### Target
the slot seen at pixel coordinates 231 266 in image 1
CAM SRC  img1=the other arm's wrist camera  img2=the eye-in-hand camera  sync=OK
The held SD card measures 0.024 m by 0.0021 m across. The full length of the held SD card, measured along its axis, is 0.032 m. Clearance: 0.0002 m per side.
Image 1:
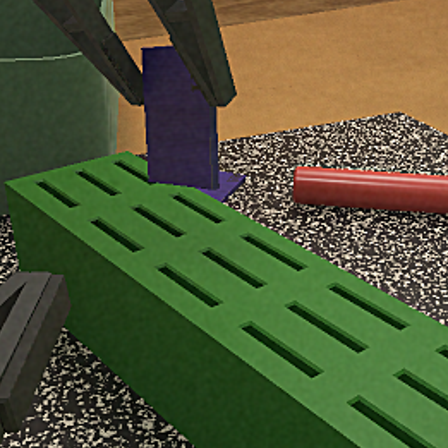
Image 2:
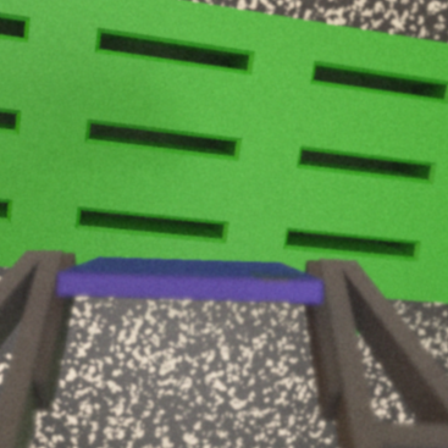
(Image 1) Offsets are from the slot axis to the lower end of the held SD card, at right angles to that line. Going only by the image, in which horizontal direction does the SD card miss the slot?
Leftward
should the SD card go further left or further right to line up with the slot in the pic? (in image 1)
further right
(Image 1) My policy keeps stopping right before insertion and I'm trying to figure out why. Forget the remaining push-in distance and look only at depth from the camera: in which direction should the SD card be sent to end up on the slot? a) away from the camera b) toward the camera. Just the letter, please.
a
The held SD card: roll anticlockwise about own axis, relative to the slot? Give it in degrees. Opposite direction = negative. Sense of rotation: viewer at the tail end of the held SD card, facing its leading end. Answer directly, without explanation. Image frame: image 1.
5
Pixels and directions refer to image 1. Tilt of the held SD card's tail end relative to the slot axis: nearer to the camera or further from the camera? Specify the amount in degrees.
further, 17 degrees
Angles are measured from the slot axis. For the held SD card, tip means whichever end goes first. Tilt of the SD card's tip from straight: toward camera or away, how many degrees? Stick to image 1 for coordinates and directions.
Toward, 17°
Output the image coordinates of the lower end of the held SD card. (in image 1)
(182, 185)
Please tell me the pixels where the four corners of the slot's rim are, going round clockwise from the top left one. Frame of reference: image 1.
(200, 251), (208, 248), (264, 283), (257, 286)
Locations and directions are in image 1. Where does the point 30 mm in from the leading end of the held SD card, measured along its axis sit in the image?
(176, 54)
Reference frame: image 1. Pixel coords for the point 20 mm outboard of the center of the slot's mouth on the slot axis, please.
(230, 198)
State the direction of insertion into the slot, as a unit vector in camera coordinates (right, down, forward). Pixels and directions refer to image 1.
[-0.03, 0.87, 0.49]
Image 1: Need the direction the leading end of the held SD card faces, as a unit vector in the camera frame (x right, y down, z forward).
[0.01, 0.97, 0.23]
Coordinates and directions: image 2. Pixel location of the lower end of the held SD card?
(190, 267)
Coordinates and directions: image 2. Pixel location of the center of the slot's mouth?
(164, 140)
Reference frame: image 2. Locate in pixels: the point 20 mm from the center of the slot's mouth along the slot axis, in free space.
(191, 153)
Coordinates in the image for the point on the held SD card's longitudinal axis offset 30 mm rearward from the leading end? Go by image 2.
(189, 286)
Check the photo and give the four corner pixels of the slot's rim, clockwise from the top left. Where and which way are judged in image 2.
(90, 123), (237, 141), (235, 157), (89, 139)
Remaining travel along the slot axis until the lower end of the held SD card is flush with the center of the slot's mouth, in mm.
27.5 mm
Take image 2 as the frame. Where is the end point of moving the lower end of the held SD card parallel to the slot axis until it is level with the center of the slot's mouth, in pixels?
(154, 226)
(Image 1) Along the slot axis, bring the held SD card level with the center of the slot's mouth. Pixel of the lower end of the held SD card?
(187, 284)
